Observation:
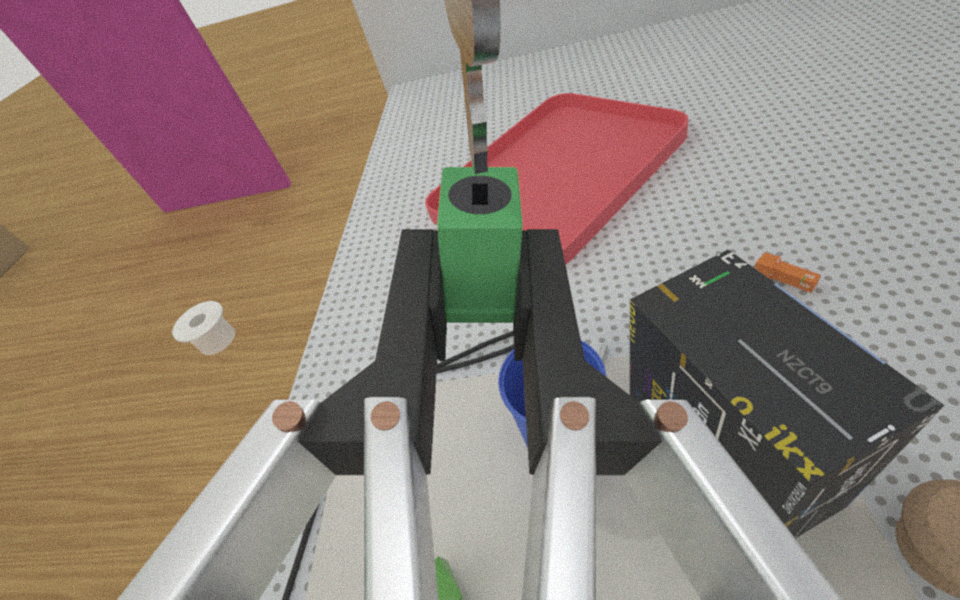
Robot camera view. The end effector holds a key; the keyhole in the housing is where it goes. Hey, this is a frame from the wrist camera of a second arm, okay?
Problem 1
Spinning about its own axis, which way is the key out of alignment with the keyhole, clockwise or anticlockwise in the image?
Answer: It's out anticlockwise.
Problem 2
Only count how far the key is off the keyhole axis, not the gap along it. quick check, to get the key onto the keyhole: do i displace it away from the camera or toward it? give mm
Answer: toward the camera, 2 mm
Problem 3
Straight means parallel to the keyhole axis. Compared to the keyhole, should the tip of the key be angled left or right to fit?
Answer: Left.
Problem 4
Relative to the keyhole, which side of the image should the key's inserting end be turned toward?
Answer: Left
